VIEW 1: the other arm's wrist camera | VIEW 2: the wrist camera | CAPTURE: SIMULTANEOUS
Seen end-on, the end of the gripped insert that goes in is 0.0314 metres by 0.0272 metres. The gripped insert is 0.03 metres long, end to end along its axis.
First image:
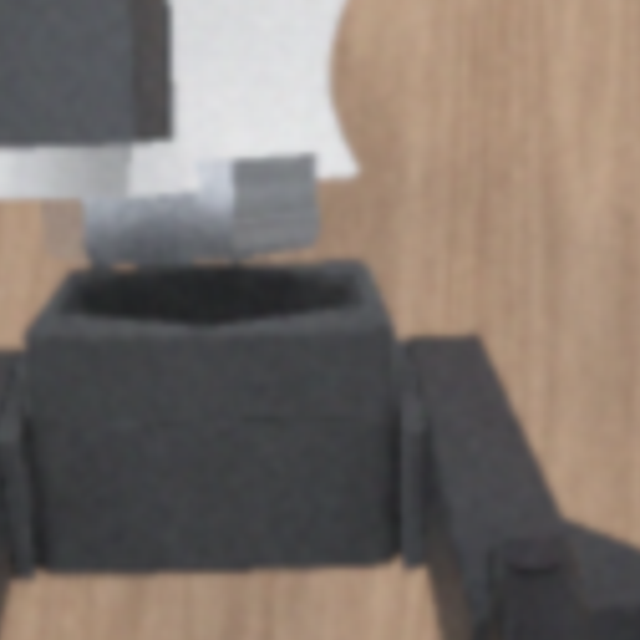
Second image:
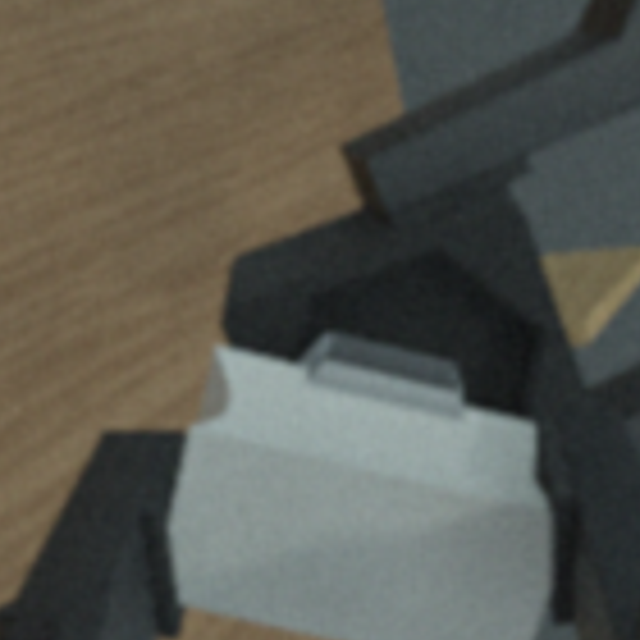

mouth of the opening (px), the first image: (212, 293)
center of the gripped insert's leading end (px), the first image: (180, 252)
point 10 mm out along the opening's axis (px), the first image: (209, 199)
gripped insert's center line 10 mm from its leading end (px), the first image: (175, 162)
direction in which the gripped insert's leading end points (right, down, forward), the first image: [0.04, 1.00, 0.05]
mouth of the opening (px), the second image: (415, 381)
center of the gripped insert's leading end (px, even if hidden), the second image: (364, 440)
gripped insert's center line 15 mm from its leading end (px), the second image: (363, 495)
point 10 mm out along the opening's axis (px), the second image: (421, 410)
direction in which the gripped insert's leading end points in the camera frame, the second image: [-0.11, -0.32, 0.94]
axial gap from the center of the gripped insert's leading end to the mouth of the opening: 3.2 mm
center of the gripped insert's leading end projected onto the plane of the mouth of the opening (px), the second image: (363, 430)
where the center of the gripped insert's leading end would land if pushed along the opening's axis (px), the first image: (181, 280)

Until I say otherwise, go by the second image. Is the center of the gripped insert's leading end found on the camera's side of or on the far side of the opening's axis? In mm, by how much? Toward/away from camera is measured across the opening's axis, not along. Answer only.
5.6 mm to the far side

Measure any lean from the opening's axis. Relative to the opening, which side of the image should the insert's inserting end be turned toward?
Left

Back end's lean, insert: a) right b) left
b

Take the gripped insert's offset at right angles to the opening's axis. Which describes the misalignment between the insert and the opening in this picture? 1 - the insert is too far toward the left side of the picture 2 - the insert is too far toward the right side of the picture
1
